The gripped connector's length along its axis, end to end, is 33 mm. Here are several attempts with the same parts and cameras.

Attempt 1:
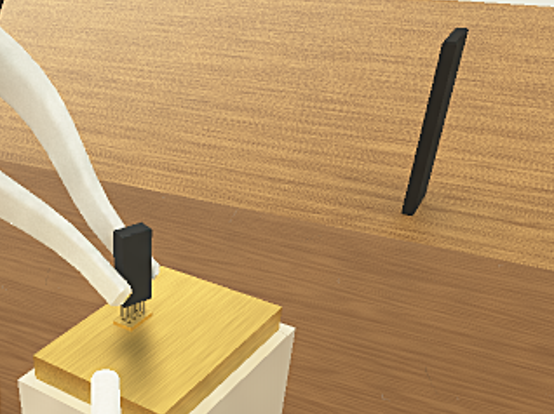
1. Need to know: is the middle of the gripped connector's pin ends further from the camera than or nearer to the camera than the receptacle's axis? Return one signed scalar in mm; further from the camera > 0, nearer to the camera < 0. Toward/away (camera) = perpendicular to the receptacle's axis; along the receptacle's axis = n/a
0.0

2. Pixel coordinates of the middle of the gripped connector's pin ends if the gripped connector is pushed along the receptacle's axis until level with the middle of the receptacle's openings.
[133, 315]

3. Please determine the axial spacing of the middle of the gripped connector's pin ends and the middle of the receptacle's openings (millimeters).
0.2 mm

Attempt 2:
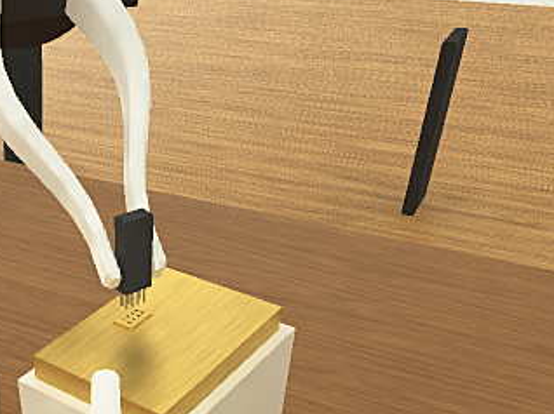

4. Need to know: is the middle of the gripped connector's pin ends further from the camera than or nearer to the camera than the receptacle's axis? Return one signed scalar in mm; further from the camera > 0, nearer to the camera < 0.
-0.1

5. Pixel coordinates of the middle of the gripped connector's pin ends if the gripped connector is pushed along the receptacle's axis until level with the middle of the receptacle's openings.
[133, 315]

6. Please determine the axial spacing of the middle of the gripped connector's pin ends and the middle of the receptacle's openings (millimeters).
4.9 mm

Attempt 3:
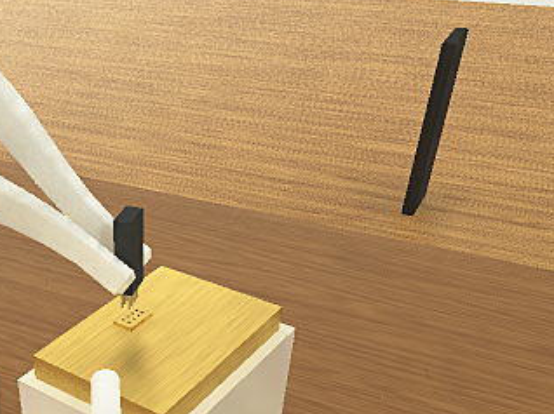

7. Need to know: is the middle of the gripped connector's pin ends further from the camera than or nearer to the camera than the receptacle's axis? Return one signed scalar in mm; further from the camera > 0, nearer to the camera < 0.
-2.3

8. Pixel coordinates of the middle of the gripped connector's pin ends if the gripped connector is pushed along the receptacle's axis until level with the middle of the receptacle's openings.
[130, 319]

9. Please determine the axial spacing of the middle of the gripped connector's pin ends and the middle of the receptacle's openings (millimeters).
6.7 mm

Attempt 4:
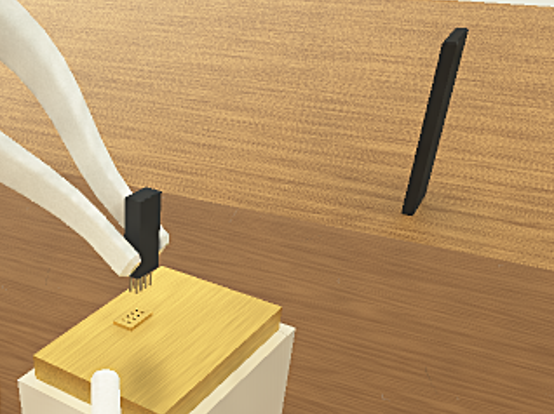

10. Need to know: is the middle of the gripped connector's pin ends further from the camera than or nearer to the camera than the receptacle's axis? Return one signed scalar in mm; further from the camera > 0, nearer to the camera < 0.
-3.3

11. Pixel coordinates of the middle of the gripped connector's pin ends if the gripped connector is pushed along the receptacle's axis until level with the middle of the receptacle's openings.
[140, 320]

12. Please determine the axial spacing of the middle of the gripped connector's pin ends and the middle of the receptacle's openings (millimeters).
13.1 mm

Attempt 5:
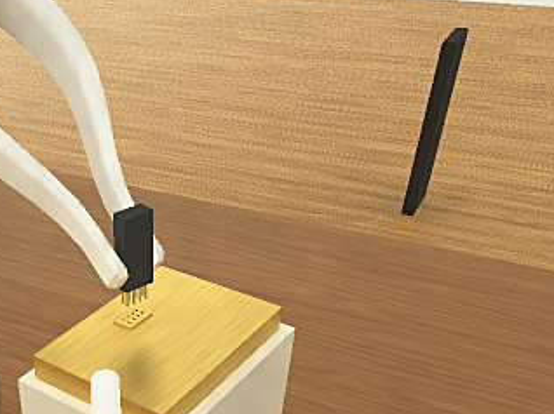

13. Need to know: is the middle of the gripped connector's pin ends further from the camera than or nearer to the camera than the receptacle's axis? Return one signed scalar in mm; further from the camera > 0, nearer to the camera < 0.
-4.0

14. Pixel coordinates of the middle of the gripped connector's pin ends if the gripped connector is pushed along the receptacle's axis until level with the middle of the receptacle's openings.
[134, 322]

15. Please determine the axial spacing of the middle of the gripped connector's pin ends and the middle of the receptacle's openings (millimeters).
8.6 mm

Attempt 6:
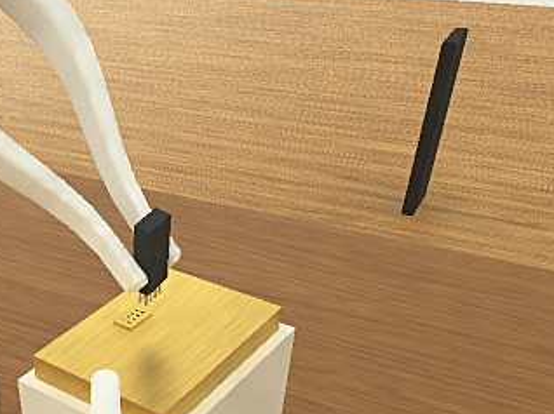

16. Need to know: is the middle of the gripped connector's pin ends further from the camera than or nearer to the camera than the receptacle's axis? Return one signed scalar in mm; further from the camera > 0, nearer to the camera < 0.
-3.0

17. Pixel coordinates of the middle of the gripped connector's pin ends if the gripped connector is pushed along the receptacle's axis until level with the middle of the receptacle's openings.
[149, 320]

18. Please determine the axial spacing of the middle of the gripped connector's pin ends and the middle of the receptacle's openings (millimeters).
9.2 mm

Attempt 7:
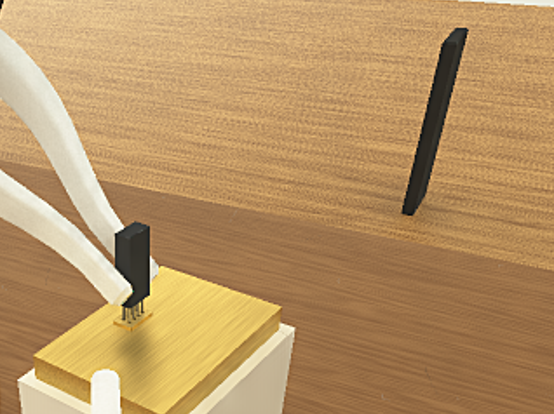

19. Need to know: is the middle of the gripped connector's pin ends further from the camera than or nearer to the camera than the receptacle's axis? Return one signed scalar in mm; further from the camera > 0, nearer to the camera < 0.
0.0

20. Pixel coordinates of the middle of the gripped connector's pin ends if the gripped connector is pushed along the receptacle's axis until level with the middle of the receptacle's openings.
[133, 315]

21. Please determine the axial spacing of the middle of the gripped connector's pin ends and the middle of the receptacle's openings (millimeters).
0.2 mm

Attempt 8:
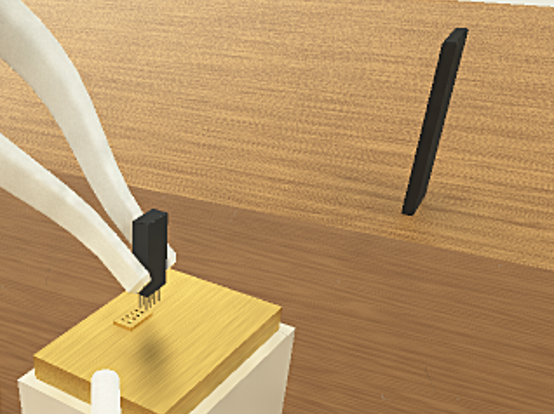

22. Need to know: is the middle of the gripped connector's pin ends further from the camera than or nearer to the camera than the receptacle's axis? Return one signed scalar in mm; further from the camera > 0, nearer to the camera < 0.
0.6

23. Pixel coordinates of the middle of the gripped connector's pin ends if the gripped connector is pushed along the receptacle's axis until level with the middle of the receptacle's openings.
[149, 314]

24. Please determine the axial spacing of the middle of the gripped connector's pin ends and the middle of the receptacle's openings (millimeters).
4.3 mm
